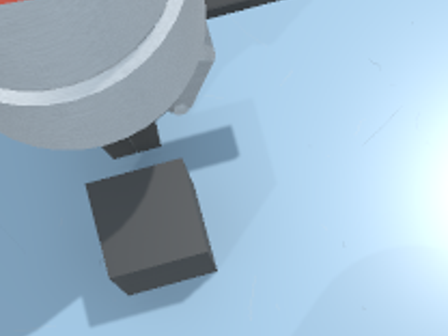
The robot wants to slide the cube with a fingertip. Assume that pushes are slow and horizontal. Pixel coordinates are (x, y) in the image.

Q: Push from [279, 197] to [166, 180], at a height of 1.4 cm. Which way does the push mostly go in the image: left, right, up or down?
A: left

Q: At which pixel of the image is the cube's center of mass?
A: [154, 229]

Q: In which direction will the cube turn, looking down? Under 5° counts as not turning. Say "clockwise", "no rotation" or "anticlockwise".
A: anticlockwise
